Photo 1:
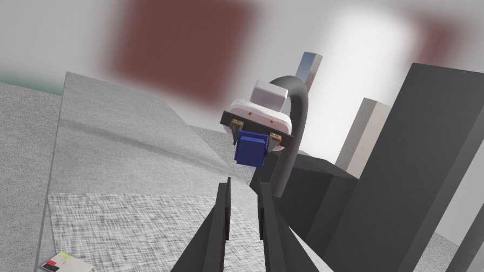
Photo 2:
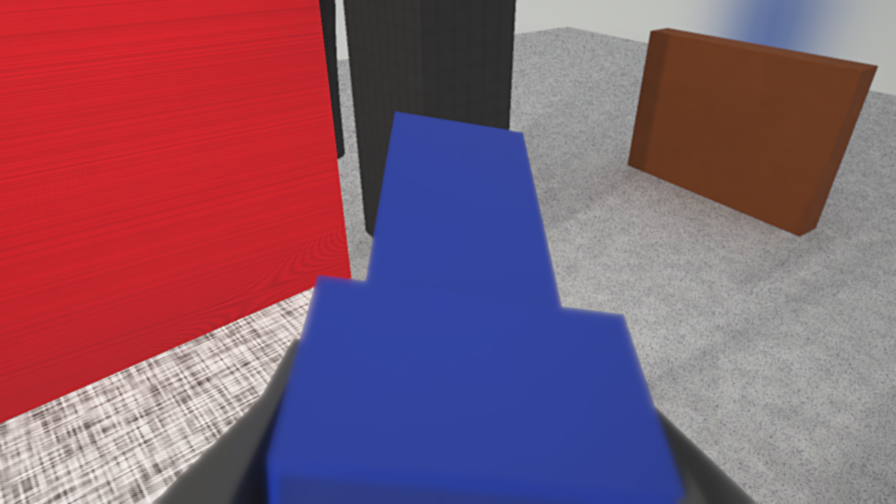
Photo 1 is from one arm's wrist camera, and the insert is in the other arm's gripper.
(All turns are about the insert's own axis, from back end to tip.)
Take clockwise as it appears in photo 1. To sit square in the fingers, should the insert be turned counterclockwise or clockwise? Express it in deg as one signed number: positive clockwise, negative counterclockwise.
10

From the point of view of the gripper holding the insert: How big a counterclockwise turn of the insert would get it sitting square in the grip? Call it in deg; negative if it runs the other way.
10

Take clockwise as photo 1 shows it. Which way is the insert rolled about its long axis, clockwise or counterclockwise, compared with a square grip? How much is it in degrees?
Counterclockwise, 10°

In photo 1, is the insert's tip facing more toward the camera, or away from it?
Toward

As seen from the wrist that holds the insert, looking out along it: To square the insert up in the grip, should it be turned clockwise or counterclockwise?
Counterclockwise
